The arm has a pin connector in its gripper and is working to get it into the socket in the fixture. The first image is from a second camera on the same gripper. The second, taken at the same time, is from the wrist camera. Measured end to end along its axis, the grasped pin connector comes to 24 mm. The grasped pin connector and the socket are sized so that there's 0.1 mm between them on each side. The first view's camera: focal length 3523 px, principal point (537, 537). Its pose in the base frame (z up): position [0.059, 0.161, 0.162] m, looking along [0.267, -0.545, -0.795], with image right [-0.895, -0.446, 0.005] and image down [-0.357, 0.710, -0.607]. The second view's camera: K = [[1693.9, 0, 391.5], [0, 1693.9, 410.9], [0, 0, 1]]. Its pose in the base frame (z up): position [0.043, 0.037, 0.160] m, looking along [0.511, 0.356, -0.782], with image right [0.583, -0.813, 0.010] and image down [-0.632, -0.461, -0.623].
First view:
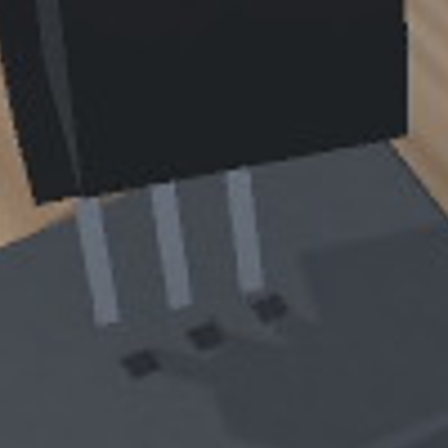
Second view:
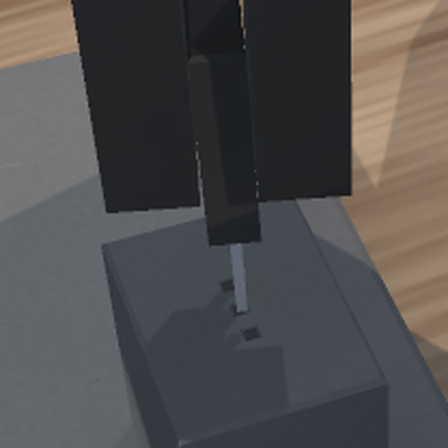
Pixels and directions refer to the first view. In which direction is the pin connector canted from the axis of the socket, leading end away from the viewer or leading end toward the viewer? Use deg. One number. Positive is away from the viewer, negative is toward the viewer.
+0.7

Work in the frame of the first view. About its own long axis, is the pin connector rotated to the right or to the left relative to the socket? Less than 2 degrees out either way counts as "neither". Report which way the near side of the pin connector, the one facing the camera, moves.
left

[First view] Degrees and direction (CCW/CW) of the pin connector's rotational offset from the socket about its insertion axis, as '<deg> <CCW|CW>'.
14.7 CW
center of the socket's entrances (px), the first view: (206, 333)
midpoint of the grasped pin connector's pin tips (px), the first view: (178, 298)
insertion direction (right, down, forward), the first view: [-0.01, 0.61, 0.79]
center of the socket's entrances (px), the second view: (239, 308)
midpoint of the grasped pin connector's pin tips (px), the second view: (239, 282)
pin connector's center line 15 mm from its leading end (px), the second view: (223, 121)
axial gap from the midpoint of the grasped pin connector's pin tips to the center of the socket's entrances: 2 mm
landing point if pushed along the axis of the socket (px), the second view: (241, 299)
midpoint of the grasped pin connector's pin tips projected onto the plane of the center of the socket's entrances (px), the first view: (182, 334)

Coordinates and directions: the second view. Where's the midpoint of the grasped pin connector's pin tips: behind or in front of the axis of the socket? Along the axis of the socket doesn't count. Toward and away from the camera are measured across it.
behind

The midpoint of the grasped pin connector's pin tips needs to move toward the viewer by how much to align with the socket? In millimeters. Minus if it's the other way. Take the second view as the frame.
+1
